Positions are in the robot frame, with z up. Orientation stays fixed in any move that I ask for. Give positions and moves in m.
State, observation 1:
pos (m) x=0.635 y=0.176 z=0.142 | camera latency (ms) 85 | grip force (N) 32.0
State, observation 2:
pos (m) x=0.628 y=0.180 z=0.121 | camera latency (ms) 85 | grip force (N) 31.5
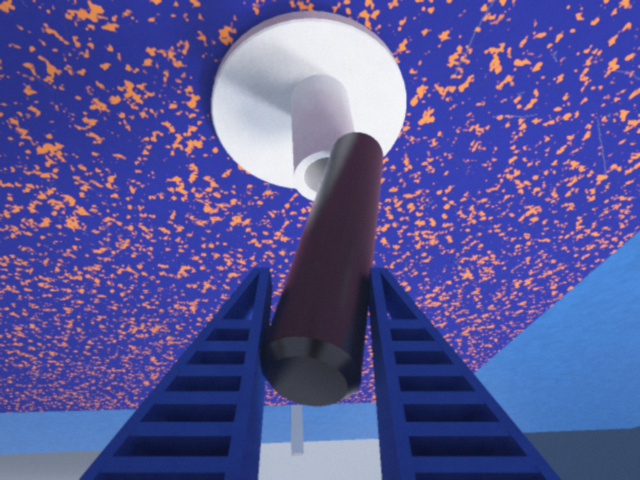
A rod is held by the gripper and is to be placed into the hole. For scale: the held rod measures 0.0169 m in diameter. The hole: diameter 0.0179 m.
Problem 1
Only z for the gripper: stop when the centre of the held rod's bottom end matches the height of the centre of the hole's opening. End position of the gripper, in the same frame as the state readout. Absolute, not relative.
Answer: x=0.628 y=0.180 z=0.116

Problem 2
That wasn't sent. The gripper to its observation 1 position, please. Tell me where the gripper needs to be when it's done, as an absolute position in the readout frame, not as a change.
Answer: x=0.635 y=0.176 z=0.142

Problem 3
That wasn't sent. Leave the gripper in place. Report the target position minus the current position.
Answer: x=0.000 y=0.000 z=0.000
